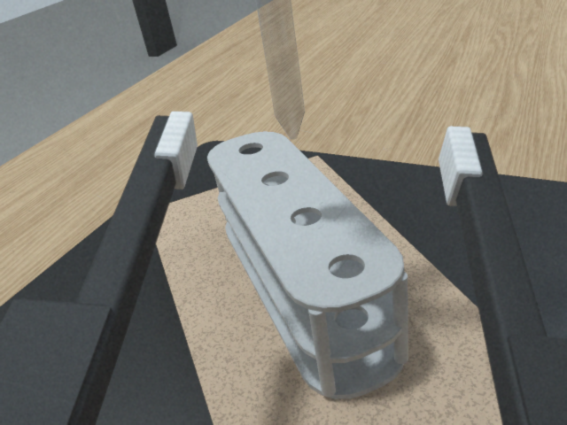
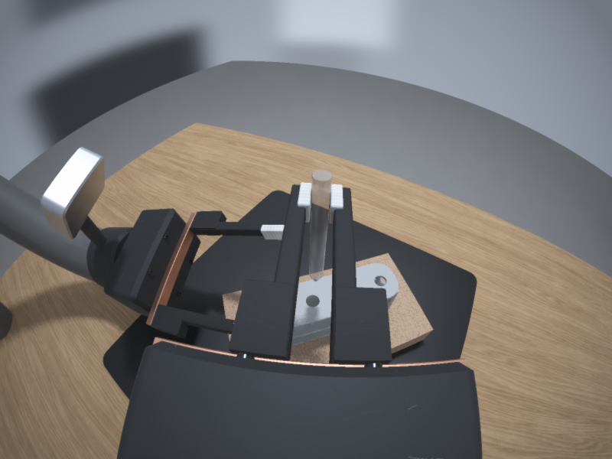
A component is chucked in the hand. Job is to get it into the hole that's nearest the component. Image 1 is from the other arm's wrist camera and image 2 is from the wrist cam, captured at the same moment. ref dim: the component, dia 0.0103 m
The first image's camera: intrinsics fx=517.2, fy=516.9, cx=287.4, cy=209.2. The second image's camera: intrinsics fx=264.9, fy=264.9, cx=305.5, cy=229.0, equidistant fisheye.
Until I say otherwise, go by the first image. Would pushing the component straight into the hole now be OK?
Not yet. Move the component 1.2 mm toward the viewer. Then slide it straight in.
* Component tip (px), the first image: (293, 137)
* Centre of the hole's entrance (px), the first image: (305, 216)
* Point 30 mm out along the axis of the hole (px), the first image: (295, 145)
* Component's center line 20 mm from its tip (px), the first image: (285, 82)
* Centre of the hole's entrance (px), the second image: (312, 300)
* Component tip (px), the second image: (315, 280)
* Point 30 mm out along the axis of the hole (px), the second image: (313, 282)
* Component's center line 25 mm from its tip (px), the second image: (316, 260)
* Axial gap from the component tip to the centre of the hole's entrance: 32.5 mm
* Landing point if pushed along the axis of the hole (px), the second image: (314, 300)
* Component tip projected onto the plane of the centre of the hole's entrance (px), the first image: (304, 214)
